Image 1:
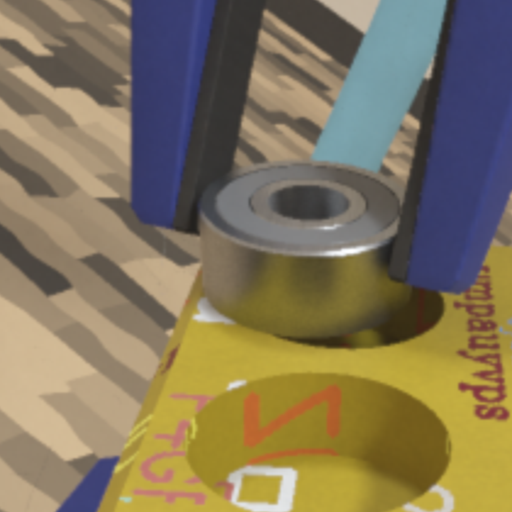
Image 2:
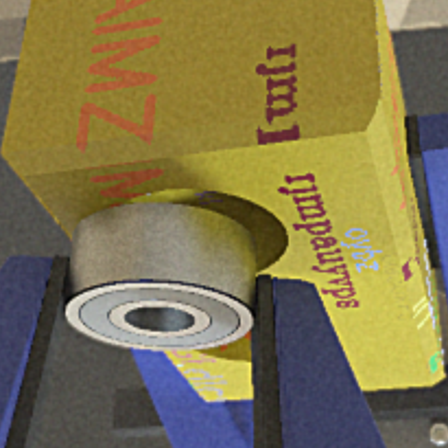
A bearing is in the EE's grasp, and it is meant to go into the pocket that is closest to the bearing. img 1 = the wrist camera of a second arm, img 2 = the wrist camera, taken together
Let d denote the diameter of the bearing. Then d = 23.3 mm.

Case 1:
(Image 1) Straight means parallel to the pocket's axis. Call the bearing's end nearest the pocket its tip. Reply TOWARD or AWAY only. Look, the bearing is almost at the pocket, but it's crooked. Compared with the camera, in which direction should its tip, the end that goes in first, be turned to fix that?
TOWARD

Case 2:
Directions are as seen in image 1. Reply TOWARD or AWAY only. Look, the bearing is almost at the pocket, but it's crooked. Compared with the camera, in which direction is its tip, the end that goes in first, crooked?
AWAY

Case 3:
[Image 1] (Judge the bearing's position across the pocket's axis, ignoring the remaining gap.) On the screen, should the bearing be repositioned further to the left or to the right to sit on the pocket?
It should be repositioned further to the right.

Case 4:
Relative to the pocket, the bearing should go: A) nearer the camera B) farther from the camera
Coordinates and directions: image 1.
A
